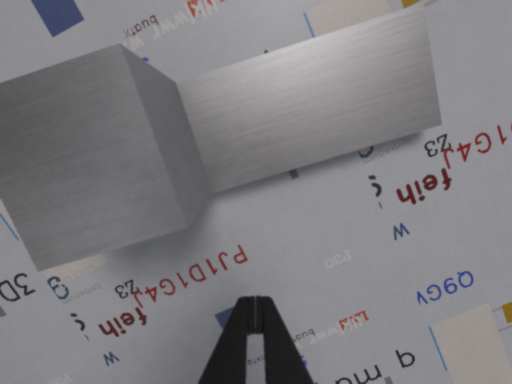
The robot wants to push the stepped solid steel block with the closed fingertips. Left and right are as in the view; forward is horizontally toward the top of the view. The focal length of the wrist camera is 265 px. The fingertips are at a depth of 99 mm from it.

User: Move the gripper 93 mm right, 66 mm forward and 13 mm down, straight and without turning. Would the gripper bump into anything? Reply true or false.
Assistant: false

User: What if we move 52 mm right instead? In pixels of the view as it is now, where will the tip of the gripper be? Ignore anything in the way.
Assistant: [393, 299]

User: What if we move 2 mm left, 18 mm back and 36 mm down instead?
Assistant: [250, 289]

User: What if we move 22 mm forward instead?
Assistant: [255, 246]

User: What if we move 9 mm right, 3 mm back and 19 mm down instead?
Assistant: [274, 281]

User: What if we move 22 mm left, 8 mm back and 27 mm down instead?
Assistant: [208, 281]

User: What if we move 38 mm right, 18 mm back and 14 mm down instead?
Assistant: [341, 317]
